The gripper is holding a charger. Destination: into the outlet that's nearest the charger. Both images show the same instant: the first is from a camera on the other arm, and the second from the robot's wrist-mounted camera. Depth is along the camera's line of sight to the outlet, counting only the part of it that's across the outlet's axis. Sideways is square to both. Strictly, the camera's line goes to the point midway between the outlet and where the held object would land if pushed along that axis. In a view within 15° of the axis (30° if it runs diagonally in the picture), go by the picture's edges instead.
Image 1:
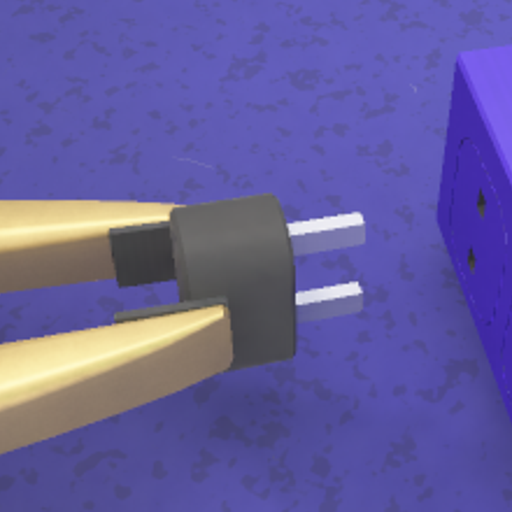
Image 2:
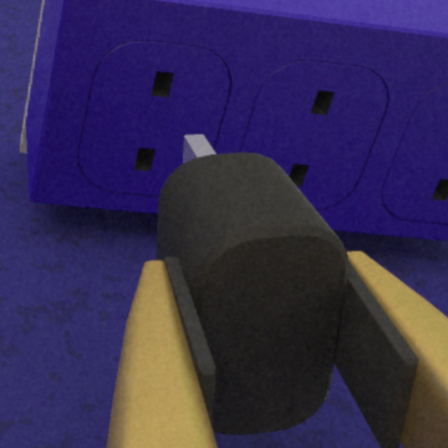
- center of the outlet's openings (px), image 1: (476, 233)
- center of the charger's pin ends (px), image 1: (362, 263)
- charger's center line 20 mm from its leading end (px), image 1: (278, 278)
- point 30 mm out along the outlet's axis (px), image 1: (355, 255)
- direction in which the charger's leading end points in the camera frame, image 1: [0.94, -0.16, 0.29]
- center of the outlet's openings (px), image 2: (153, 122)
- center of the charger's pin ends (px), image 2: (189, 192)
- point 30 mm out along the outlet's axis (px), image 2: (182, 192)
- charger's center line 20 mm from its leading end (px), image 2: (220, 251)
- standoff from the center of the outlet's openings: 28.8 mm
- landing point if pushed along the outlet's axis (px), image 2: (160, 125)
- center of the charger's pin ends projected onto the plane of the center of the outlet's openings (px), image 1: (478, 241)
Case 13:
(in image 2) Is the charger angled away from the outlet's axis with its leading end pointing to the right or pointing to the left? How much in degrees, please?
3° left
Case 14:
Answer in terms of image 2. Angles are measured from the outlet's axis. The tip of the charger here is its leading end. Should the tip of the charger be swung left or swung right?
It should be swung right.
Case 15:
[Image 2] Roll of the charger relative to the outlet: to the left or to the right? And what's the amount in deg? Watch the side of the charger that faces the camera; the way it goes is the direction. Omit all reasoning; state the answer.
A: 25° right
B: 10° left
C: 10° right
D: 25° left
B
